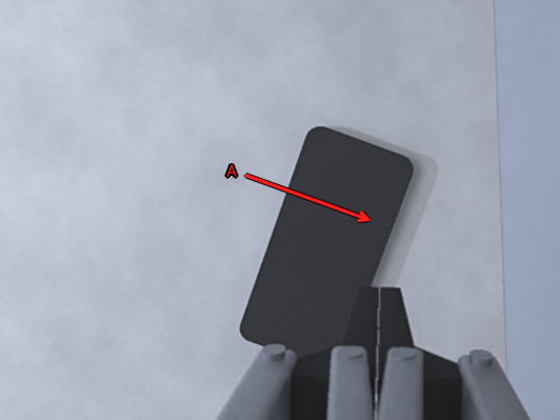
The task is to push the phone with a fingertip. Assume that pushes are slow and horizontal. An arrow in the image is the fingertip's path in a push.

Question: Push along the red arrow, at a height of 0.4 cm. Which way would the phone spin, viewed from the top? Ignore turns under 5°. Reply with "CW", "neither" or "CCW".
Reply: CW

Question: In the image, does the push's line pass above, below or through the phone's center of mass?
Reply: Above it

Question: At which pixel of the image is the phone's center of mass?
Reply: (325, 249)

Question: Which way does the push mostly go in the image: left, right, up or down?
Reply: right
